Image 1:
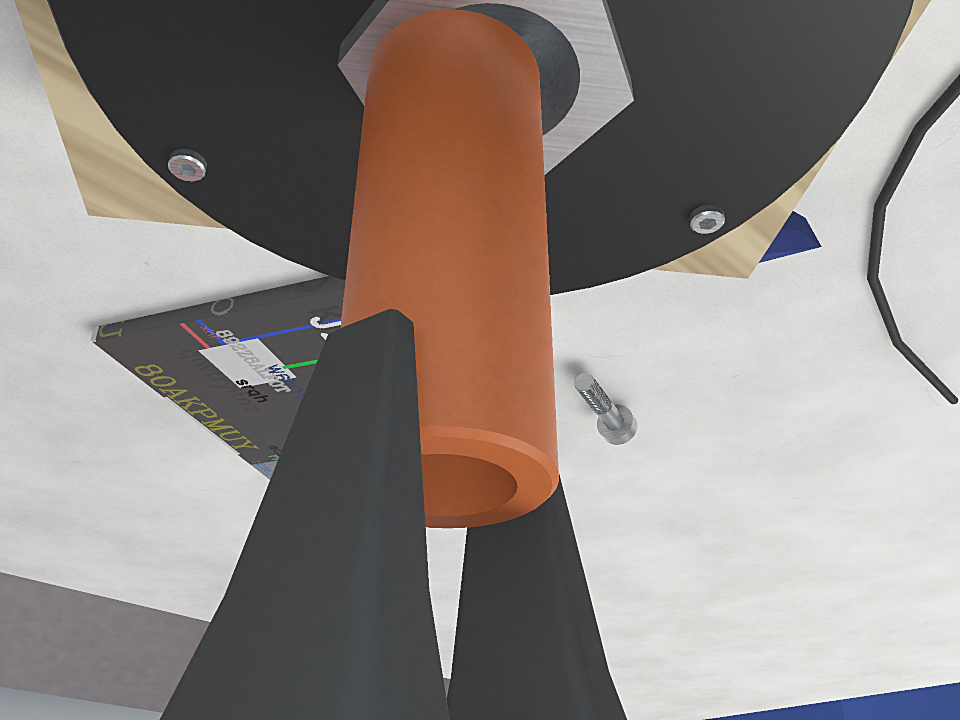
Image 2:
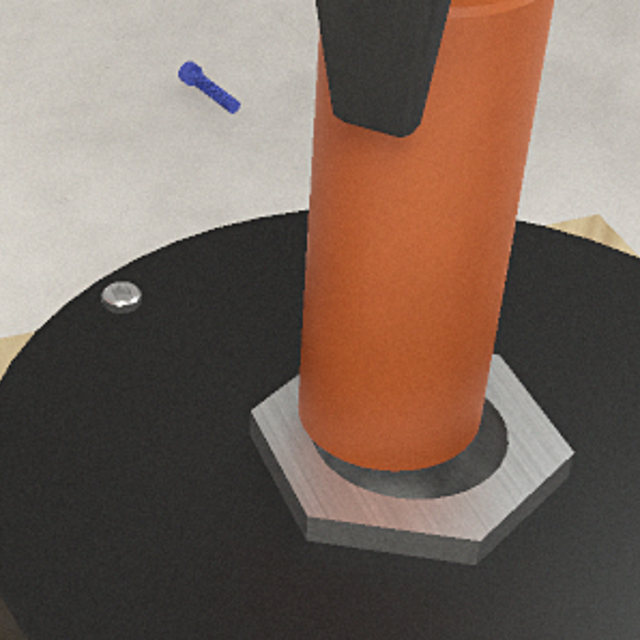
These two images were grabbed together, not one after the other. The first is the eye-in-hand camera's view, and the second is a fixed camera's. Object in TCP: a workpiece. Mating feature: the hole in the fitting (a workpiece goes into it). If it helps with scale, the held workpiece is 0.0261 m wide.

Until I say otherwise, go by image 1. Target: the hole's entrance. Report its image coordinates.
[488, 83]
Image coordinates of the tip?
[454, 84]
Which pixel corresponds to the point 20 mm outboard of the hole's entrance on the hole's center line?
[488, 179]
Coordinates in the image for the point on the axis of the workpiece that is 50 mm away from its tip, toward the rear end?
[445, 362]
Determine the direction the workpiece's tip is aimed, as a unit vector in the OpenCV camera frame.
[0.00, -0.84, 0.54]
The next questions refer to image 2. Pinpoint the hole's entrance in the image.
[408, 431]
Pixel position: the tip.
[388, 409]
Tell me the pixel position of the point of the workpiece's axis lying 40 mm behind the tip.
[416, 165]
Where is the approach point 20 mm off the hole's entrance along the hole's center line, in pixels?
[423, 318]
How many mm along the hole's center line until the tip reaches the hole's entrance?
0.1 mm
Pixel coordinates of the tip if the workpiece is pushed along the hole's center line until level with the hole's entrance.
[388, 409]
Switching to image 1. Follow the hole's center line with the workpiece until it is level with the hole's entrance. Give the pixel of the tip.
[454, 83]
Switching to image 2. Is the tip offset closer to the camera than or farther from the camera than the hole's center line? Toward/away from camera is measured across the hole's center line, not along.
Farther
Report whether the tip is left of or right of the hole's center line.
Left
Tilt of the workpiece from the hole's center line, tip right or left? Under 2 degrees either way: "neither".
neither
